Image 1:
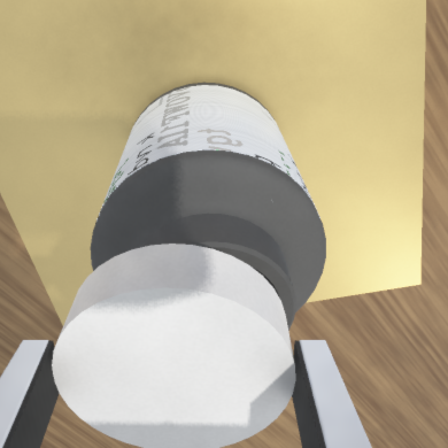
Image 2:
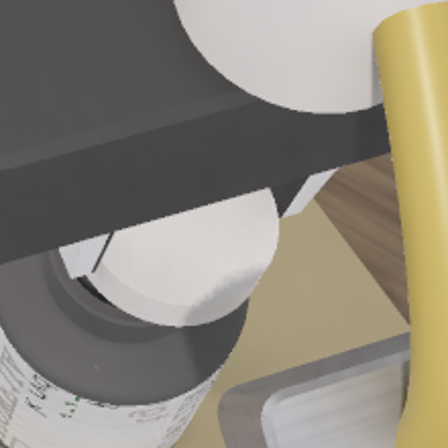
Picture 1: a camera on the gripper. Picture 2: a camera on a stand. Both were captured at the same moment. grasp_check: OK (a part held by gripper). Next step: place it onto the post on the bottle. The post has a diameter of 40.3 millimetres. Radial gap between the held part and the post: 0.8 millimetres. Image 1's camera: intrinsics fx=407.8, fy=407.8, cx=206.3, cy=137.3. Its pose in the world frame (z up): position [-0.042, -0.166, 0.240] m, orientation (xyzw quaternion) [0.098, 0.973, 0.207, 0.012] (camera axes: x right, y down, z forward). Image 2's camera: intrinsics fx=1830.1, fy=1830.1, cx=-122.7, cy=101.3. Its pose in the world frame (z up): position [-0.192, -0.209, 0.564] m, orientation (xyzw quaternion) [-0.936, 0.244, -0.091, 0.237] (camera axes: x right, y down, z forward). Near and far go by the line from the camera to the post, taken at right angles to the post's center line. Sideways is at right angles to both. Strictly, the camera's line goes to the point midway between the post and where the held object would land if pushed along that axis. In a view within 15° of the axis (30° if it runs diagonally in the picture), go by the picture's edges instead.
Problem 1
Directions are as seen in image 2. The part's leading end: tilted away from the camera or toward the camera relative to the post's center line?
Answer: toward
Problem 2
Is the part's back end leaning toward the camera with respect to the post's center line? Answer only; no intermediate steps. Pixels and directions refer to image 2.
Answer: no
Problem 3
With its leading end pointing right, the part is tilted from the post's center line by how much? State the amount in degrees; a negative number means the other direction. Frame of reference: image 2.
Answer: -1
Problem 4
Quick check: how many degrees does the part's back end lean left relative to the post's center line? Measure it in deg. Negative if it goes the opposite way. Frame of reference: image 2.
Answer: -1
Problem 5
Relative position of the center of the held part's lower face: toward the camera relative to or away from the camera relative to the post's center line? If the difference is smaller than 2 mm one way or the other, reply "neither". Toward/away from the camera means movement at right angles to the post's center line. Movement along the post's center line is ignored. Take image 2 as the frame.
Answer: away
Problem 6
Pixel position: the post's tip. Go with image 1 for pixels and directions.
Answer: (210, 313)
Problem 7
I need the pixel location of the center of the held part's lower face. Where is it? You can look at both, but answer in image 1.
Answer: (178, 328)
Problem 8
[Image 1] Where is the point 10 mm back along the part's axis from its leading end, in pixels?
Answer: (174, 371)
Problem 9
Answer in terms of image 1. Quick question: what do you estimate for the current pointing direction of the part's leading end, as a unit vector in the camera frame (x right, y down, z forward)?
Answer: [0.02, -0.41, 0.91]
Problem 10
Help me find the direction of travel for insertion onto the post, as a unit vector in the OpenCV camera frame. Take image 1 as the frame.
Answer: [-0.02, -0.40, 0.91]
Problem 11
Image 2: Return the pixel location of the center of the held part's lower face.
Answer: (168, 236)
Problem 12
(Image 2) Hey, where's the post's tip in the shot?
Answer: (132, 246)
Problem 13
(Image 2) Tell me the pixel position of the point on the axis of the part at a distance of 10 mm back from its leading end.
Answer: (177, 216)
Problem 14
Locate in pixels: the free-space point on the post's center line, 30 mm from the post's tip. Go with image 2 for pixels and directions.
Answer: (156, 190)
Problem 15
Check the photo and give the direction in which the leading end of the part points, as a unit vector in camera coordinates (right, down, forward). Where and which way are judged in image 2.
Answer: [-0.09, 0.51, 0.86]
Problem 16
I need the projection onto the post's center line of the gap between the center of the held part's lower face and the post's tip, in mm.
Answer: 5.8 mm
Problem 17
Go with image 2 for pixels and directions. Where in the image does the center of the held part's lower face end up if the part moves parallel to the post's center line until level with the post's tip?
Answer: (163, 246)
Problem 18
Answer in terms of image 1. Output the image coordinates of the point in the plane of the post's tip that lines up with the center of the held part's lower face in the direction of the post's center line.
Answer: (180, 307)
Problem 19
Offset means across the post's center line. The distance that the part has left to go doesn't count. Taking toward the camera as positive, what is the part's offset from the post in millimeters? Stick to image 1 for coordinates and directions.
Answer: 2.0 mm
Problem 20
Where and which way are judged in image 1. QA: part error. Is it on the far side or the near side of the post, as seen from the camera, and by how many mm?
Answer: Near side, 2.0 mm
